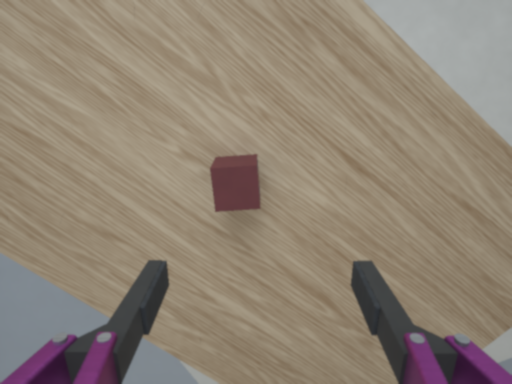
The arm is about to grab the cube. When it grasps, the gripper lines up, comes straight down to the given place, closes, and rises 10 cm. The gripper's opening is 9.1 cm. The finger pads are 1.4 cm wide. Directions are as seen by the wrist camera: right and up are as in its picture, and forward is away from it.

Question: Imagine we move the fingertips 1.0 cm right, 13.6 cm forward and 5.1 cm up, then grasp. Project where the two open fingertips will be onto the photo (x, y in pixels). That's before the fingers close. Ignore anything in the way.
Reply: (218, 179) and (321, 179)

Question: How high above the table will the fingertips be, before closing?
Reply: 2.2 cm

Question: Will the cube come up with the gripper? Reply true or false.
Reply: false
